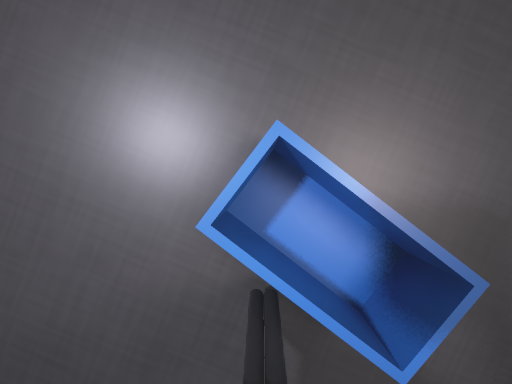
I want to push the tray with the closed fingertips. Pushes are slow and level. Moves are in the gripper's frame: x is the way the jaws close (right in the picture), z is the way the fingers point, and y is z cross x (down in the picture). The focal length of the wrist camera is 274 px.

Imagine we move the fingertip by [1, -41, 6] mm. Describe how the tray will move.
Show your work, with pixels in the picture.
The push goes from [263, 306] to [264, 223].
In the picture, it goes mostly up.
The center of mass is at [323, 238].
The push's line passes left of the center of mass.
Pushing up, left of the center of mass, turns it clockwise.
Answer: It slides, and turns clockwise by about 25° (seen from above).
